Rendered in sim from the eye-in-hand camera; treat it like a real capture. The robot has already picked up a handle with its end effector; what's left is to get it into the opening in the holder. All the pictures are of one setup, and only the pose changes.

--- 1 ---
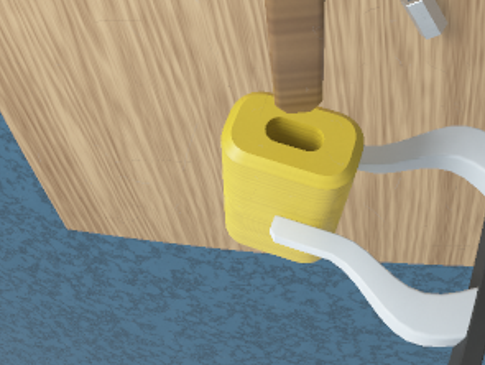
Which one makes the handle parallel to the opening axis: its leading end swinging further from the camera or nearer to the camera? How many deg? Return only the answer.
nearer, 2.5°

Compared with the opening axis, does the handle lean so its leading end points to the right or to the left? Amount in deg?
right, 4.6°

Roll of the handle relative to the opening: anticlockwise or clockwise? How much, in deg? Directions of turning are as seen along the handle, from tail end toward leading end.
anticlockwise, 22.3°

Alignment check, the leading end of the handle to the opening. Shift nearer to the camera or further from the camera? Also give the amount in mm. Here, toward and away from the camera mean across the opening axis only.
nearer, 0.1 mm
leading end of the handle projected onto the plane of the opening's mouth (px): [295, 133]
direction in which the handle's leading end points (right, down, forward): [0.16, 0.56, 0.81]

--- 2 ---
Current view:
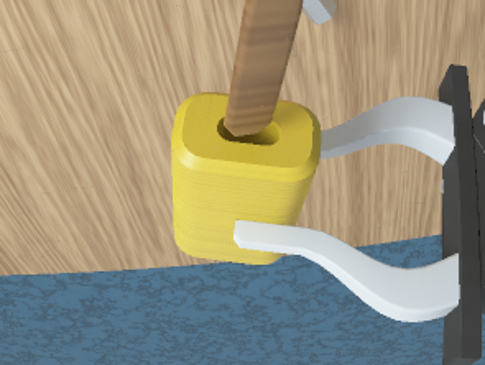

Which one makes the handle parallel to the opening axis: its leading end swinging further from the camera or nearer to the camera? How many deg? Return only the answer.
further, 3.3°

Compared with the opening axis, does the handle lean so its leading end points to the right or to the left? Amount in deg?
left, 2.3°

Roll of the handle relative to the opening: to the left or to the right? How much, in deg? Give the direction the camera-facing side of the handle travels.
right, 19.7°

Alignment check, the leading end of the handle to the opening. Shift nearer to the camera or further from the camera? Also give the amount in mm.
further, 2.5 mm
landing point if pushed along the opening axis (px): [244, 138]
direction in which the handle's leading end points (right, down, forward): [-0.05, 0.64, 0.76]

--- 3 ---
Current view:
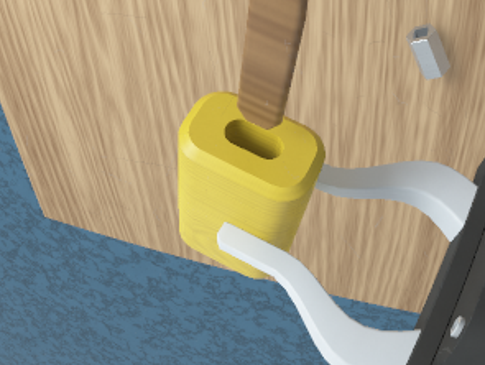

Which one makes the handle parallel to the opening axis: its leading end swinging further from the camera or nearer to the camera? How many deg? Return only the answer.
further, 0.1°

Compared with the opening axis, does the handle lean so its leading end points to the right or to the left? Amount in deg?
0.0°

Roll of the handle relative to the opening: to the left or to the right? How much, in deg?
0.0°

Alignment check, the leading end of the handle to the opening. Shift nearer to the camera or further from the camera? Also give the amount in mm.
nearer, 0.4 mm
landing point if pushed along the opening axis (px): [255, 138]
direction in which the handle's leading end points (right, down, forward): [0.00, 0.61, 0.79]

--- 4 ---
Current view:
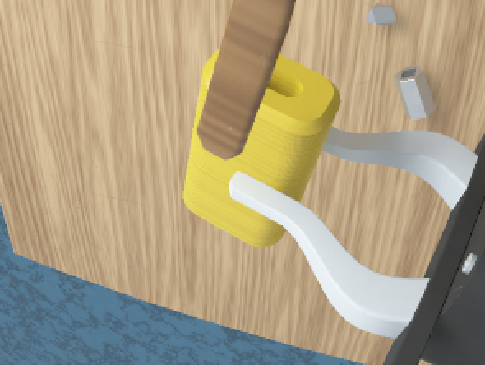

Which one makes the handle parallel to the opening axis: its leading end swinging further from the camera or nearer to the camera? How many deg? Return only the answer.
further, 3.2°

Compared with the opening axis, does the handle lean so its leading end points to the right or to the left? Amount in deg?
left, 4.1°

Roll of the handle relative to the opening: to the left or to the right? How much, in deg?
right, 2.0°

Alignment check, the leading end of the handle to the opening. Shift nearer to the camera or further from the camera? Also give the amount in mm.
further, 28.3 mm
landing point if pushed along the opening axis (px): [214, 159]
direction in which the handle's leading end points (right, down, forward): [-0.17, 0.71, 0.68]

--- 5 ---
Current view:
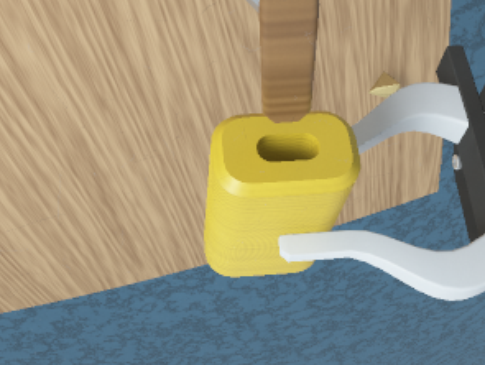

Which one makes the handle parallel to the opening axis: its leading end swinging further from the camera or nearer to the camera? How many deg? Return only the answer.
nearer, 2.3°

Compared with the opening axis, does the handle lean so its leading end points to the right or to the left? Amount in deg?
right, 6.1°

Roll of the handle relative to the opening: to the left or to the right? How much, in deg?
left, 2.6°

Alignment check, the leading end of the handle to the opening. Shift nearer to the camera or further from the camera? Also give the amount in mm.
nearer, 4.4 mm
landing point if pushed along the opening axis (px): [283, 129]
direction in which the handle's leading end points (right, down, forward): [0.11, 0.60, 0.79]

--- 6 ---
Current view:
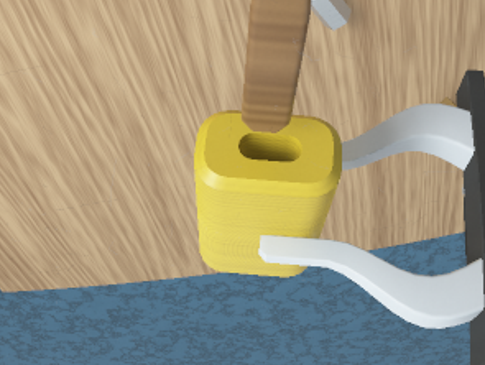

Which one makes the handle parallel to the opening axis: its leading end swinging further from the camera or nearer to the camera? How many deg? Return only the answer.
further, 1.8°

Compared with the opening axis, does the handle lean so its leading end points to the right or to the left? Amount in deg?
left, 1.1°

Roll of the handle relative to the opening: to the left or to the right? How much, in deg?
right, 0.6°

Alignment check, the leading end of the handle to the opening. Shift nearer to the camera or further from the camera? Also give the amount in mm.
nearer, 0.9 mm
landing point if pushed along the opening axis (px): [262, 143]
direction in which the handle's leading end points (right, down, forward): [0.02, 0.64, 0.77]

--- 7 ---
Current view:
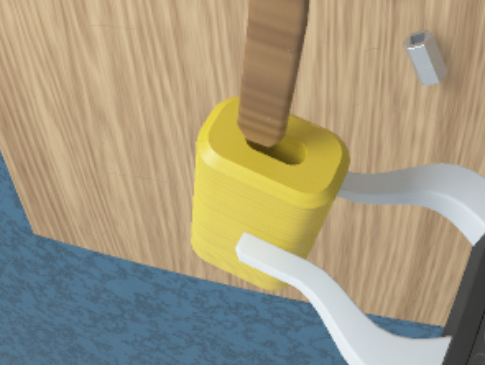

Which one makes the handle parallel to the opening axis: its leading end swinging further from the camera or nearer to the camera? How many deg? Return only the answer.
further, 3.5°

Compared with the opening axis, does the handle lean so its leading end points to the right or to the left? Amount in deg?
right, 1.6°

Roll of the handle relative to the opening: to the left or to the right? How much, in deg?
right, 3.3°

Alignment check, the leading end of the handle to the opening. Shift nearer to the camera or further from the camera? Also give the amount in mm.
further, 1.4 mm
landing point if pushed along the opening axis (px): [257, 145]
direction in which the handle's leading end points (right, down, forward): [0.00, 0.68, 0.74]

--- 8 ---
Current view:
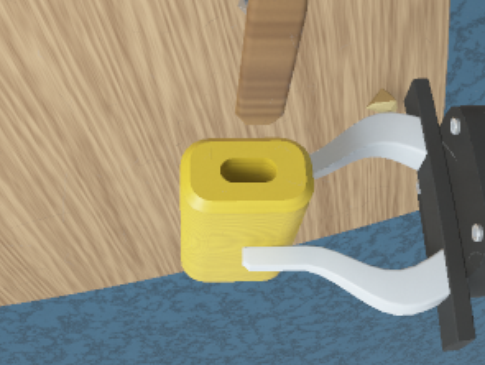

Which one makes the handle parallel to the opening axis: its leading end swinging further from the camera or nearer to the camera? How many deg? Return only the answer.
0.0°

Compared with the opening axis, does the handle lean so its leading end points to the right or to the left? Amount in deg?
0.0°

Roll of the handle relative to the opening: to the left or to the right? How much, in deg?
0.0°

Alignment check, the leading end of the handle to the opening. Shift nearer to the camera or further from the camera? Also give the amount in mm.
0.0 mm
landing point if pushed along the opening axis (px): [248, 170]
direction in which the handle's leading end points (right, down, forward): [0.00, 0.61, 0.79]
